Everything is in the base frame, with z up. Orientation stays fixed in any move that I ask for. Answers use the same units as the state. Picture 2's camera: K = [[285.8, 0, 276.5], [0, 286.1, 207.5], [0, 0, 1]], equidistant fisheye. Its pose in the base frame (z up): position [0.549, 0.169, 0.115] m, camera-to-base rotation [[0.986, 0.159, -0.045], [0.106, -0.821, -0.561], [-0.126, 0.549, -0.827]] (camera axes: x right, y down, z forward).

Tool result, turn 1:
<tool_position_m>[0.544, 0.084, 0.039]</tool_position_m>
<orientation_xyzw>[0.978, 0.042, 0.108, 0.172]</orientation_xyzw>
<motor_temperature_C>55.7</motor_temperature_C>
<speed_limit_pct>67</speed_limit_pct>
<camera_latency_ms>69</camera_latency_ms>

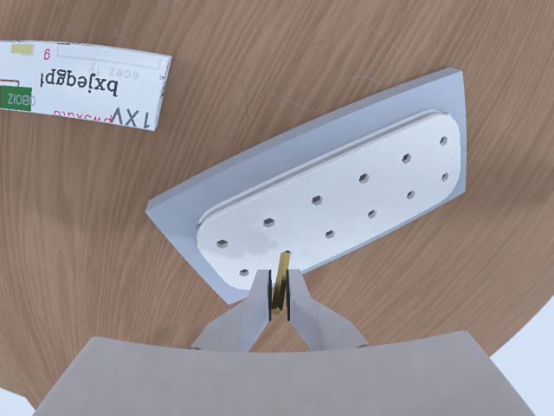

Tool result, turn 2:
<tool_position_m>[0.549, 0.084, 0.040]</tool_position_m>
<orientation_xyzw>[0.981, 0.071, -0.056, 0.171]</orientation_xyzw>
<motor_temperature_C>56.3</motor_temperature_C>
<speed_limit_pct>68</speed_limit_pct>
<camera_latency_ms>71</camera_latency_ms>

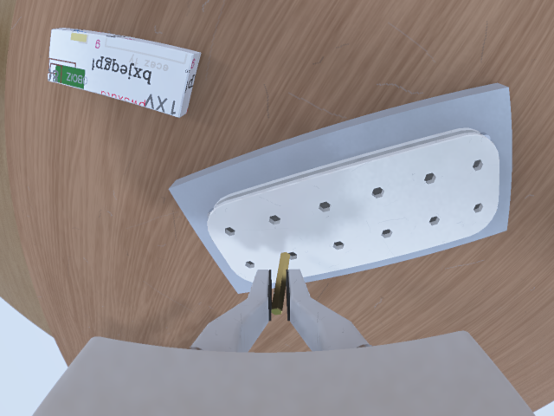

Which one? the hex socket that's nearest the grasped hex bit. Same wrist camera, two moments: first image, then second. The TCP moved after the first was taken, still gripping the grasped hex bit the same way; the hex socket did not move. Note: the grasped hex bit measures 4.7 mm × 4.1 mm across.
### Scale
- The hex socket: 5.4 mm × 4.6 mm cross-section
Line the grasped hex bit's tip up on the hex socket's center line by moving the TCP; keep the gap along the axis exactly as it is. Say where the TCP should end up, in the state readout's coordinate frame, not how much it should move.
[0.552, 0.077, 0.040]

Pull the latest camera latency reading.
71 ms

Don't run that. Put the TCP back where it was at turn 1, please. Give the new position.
[0.544, 0.084, 0.039]
